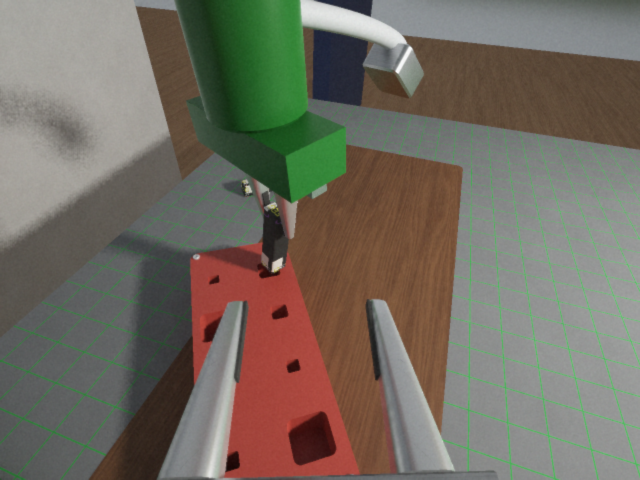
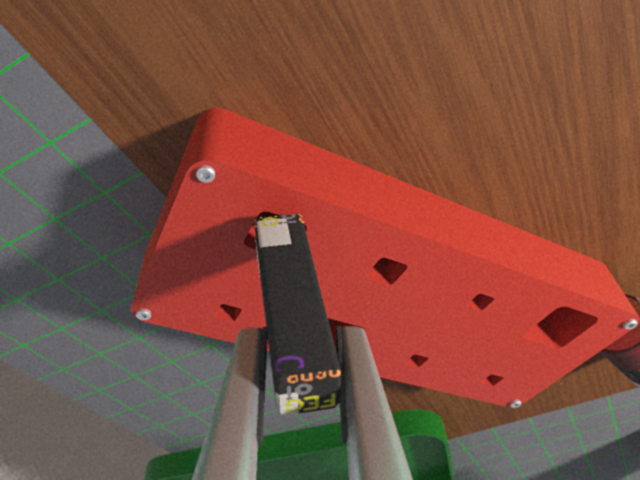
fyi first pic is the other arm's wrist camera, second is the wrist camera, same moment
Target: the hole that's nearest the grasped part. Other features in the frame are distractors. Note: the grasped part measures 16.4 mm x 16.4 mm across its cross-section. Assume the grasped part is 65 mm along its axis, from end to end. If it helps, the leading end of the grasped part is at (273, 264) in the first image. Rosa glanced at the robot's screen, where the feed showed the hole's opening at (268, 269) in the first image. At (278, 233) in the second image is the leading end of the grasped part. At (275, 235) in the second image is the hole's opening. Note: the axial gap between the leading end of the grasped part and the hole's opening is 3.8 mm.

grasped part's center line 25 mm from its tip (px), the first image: (275, 245)
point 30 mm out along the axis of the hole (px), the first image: (266, 244)
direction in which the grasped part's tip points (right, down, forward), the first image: [-0.15, 0.70, 0.69]
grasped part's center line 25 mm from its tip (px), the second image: (288, 283)
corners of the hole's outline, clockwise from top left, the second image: (261, 209), (310, 225), (287, 259), (241, 245)
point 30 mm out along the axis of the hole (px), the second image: (275, 300)
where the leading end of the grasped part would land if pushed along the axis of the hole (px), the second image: (278, 225)
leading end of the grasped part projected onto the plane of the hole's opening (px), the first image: (273, 267)
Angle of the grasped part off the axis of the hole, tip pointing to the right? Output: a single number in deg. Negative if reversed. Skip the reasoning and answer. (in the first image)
-6
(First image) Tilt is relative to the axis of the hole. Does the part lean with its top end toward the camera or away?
toward
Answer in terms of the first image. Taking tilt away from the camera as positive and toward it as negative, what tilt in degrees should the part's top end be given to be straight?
+4°
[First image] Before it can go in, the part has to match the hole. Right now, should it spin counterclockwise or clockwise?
clockwise
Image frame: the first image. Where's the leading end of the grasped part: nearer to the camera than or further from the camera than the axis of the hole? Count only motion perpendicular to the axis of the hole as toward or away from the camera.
further
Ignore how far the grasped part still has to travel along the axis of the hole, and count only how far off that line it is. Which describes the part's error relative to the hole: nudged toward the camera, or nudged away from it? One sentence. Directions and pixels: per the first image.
It's nudged away from the camera.
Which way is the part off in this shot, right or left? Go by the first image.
It's off to the right.
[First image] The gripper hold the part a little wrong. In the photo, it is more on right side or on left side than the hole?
Right side
